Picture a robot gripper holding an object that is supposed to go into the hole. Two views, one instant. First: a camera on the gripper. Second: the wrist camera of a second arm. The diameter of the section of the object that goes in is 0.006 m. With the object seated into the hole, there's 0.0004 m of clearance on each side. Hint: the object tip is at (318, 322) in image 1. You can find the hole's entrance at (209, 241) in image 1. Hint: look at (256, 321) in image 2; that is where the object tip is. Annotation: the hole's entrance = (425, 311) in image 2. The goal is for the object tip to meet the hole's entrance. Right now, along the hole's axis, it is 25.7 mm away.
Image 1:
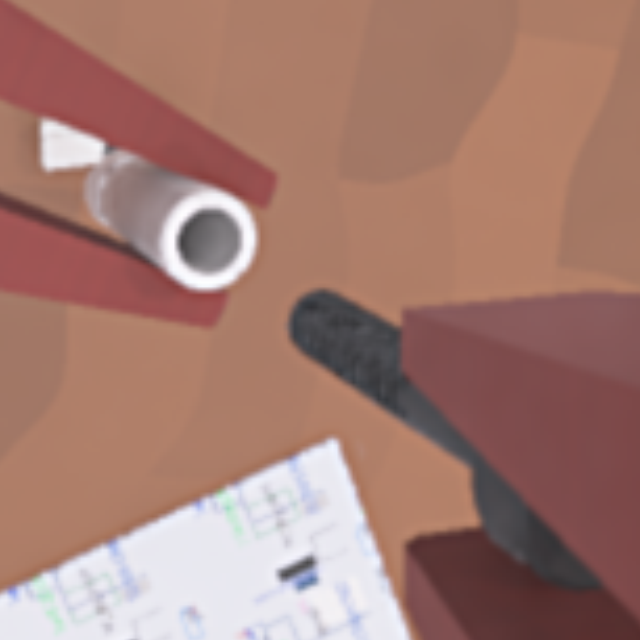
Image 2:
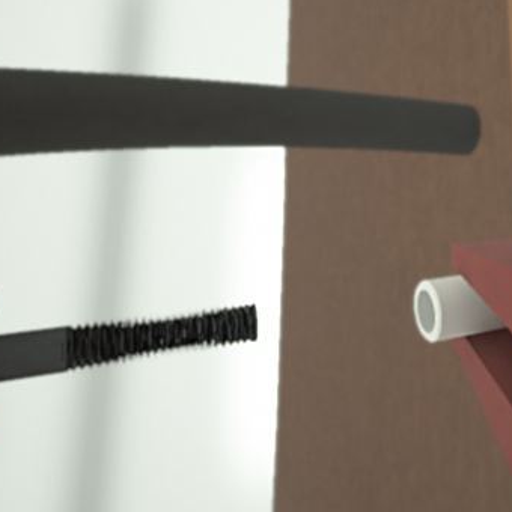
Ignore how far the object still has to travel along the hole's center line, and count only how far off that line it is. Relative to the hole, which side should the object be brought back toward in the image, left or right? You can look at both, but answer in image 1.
Left

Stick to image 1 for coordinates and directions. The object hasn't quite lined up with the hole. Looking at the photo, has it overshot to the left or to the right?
It has overshot to the right.

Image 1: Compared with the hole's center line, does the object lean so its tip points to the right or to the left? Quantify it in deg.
left, 2.0 degrees

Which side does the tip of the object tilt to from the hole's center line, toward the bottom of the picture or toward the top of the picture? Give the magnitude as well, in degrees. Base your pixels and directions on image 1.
up, 1.1 degrees

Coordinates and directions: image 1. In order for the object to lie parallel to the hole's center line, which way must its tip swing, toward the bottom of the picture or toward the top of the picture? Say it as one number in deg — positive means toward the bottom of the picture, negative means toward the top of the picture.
+1.1

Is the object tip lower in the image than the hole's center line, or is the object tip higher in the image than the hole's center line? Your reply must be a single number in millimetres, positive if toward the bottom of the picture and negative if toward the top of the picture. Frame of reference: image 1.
+2.7

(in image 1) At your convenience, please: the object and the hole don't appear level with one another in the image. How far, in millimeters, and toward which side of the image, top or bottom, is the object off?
Toward the bottom, 2.7 mm
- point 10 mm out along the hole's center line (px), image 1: (239, 259)
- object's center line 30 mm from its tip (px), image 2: (7, 357)
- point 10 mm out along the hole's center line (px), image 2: (366, 321)
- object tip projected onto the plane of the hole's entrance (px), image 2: (417, 296)
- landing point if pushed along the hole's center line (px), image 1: (231, 266)
